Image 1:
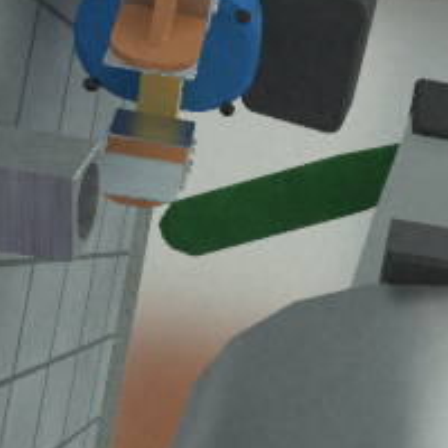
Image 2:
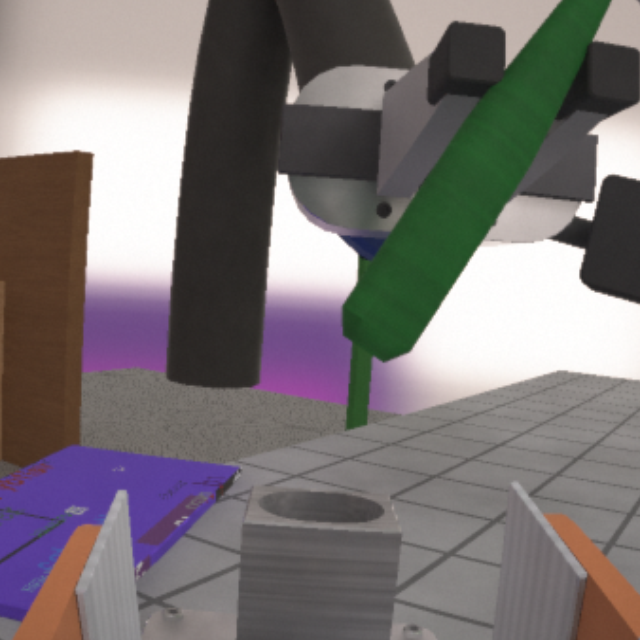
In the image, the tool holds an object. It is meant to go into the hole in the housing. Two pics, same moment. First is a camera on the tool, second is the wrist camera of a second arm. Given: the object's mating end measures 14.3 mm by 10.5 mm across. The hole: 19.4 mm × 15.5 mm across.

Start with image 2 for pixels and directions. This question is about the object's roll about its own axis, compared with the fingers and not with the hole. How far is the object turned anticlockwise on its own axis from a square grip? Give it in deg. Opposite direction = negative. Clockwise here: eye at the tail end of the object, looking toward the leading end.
21

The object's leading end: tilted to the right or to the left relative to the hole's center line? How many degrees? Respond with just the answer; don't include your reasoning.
29 degrees left

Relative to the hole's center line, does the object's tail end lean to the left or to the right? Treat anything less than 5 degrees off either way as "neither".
Right

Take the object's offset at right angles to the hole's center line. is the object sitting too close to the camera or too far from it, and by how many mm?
too far from the camera, 16 mm

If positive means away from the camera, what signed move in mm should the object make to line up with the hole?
-16 mm

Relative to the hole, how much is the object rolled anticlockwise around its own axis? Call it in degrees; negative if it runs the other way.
20

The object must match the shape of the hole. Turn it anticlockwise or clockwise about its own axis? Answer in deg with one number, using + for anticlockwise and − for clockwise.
-20

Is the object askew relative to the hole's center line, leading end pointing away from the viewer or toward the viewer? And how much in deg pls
5 degrees toward

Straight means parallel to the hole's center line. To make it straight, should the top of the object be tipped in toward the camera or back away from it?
It should be tipped 5 degrees in toward the camera.
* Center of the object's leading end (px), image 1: (169, 233)
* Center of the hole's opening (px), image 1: (88, 201)
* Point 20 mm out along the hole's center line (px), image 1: (173, 215)
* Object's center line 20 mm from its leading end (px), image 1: (251, 210)
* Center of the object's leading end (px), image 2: (363, 349)
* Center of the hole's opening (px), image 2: (321, 506)
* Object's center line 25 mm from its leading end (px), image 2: (443, 226)
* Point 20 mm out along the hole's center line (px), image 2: (331, 377)
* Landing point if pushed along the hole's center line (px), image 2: (352, 480)
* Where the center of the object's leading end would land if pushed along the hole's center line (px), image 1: (64, 216)

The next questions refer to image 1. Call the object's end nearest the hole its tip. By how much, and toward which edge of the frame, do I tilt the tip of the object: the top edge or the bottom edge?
23° toward the top edge

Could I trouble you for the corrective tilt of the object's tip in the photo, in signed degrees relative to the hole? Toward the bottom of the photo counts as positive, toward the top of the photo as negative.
-23°
